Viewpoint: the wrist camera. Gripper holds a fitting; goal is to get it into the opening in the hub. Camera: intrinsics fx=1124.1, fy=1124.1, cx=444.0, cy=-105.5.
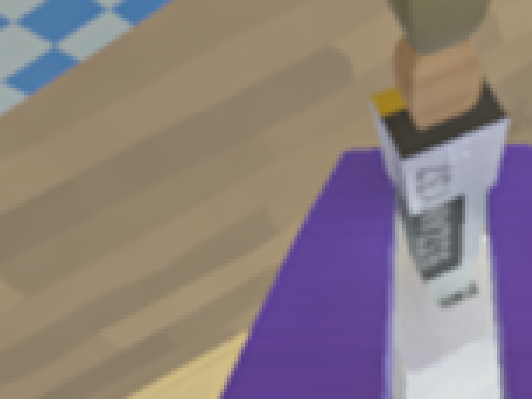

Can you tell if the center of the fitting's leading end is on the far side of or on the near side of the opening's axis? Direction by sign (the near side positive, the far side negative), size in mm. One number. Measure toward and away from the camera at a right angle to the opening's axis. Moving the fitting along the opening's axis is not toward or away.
+1

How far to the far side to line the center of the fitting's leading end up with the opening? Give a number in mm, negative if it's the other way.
+1
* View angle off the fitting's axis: 25.7°
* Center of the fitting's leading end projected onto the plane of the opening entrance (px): (442, 286)
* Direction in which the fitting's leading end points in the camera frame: [0.01, 0.70, 0.71]
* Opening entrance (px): (451, 282)
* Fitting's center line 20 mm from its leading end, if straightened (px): (457, 176)
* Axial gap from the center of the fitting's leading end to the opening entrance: 2 mm
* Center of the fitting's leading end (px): (443, 278)

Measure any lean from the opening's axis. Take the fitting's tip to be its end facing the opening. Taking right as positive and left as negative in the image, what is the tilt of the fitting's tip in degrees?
4.3°

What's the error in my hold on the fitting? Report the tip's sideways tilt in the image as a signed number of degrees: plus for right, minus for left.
4.3°

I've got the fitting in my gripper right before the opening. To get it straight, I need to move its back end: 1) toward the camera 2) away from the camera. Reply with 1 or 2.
2

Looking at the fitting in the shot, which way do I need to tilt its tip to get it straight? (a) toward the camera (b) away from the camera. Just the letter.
a
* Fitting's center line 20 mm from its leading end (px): (440, 184)
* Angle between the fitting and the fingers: 64.6°
